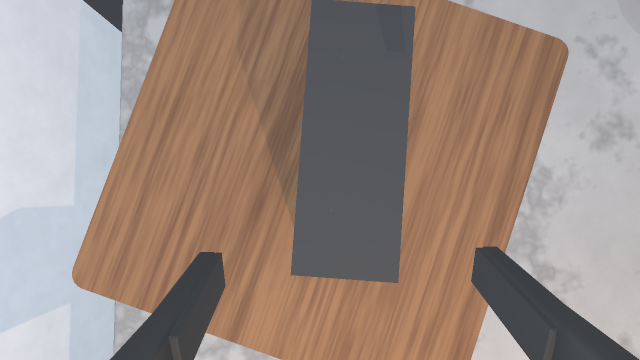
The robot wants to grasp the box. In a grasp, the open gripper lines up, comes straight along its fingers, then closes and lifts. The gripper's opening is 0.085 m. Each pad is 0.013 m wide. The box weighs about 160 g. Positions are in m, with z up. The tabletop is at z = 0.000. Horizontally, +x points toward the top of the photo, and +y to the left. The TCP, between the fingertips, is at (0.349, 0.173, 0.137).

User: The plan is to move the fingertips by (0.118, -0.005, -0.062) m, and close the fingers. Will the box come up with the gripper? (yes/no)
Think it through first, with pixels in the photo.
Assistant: Open fingertips: (268, 23) and (425, 21)
Their height above the table: 0.075 m
Way in: clear.
The fingers overlap it by 0.015 m from their tips.
Width at the pads: 0.053 m
Once gripped, the pads press on it head-on.
Weight: about 160 g
Center of mass: (346, 150)
The pads can hold that.
Answer: yes
